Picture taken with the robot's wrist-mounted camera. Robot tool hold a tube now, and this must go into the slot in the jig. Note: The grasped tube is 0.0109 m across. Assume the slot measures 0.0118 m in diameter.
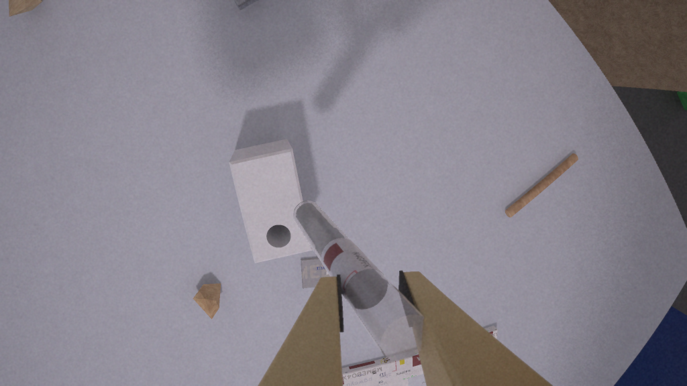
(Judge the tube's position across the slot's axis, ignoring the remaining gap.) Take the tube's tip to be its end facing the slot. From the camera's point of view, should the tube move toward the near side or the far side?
Toward the far side.
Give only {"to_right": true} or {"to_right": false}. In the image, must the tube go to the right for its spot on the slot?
{"to_right": false}
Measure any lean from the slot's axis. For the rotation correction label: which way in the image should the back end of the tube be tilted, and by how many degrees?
Left, 6°
